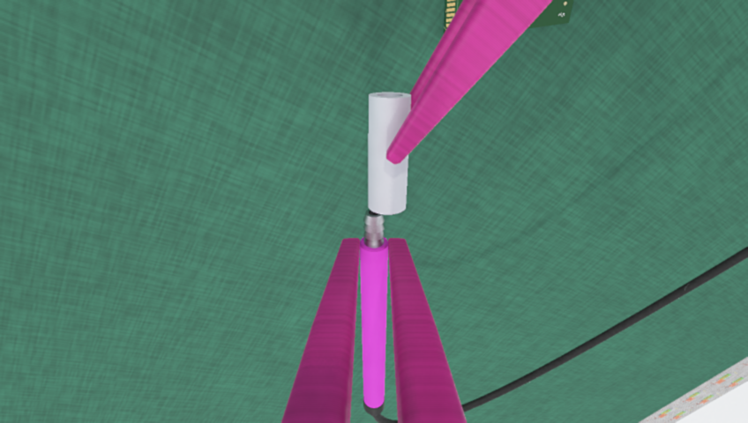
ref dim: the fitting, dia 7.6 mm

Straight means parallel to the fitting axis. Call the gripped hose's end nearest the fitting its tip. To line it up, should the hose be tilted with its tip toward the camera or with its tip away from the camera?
Tilt it 9° with its tip away from the camera.
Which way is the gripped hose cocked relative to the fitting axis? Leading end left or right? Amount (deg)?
0 degrees
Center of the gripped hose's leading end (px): [387, 207]
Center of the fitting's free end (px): [373, 212]
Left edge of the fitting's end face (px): [365, 212]
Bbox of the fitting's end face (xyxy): [365, 208, 382, 217]
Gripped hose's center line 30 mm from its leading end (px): [389, 120]
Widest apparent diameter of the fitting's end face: 17 px
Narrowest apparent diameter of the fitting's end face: 9 px
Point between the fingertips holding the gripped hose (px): [389, 151]
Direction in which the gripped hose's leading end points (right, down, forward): [-0.01, 0.91, 0.42]
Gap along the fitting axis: 2.4 mm
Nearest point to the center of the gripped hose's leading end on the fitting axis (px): [373, 206]
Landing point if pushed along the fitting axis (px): [386, 212]
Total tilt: 9 degrees
